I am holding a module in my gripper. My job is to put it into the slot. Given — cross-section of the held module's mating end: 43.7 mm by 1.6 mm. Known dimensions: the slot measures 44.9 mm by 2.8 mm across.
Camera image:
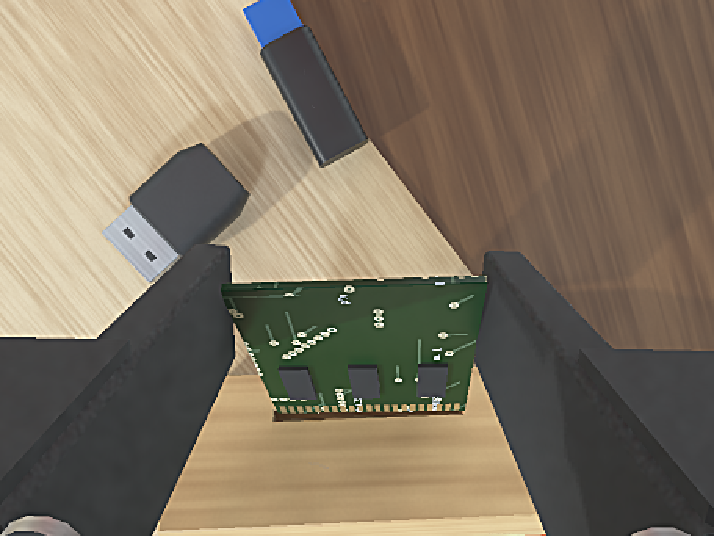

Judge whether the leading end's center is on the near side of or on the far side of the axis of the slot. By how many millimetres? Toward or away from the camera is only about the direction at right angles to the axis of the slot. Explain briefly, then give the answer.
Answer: Leading end at (370, 408), slot at (368, 411)
Gap along the axis ≈ 2.1 mm
Pushed straight in, it lands at (370, 412)
Its miss has a component of 0.3 px to the near side
Scale that way ≈ 3.98 px/mm
Offset = 0.3 / 3.98 = 0.1 mm
So: near side, 0.1 mm
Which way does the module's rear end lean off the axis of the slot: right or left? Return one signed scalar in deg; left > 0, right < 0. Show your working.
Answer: Leading end at (370, 408)
50 mm back along its center line: (352, 289)
If it were straight, that would be at (379, 290)
The difference has a component of 27.5 px left
At about 6.06 px/mm, that's 27.5 / 6.06 = 4.5 mm
Its rear end leans asin(4.5 / 50) = 5° that way, so its leading end points right
So: 5
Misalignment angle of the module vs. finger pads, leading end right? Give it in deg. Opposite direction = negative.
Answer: 5
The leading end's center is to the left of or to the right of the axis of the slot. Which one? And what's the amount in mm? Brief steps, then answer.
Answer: Leading end at (370, 408), slot at (368, 411)
Gap along the axis ≈ 2.1 mm
Pushed straight in, it lands at (370, 412)
Its miss has a component of 1.7 px right
Scale that way ≈ 4.22 px/mm
Offset = 1.7 / 4.22 = 0.4 mm
So: right, 0.4 mm
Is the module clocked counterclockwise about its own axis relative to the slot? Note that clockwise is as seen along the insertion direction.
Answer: no
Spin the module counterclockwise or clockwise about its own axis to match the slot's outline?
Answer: counterclockwise
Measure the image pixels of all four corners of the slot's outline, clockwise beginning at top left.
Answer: (273, 409), (461, 402), (463, 413), (273, 421)
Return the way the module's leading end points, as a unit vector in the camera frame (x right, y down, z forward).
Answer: [0.07, 0.55, 0.83]
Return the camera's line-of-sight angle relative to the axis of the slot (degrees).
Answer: 22°
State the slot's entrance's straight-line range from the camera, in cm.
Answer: 14.6 cm
